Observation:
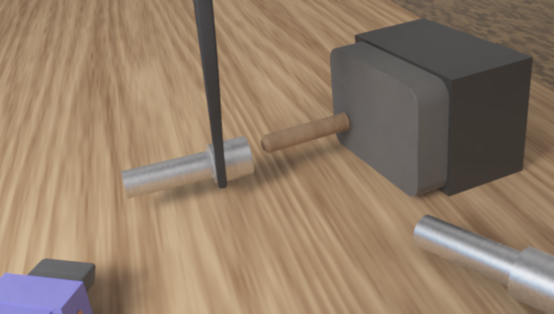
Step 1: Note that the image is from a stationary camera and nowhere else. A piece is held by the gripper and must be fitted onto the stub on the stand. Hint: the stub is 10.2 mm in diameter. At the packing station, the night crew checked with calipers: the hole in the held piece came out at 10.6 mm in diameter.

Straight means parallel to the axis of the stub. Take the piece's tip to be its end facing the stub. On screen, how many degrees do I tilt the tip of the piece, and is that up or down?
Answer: 3°, up
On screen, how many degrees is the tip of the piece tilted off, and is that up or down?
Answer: 3°, down
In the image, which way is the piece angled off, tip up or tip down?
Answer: Tip down
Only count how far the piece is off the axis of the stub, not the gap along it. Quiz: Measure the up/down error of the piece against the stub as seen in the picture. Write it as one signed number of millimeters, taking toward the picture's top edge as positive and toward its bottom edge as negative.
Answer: -2.9 mm
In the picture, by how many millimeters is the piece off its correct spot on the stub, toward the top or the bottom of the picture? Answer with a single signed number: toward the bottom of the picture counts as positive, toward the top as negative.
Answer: +2.9 mm
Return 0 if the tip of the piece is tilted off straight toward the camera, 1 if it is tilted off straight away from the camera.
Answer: 0
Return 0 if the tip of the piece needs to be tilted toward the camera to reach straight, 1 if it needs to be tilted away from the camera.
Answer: 1
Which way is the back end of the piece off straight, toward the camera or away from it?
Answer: Away from the camera, by 5°.
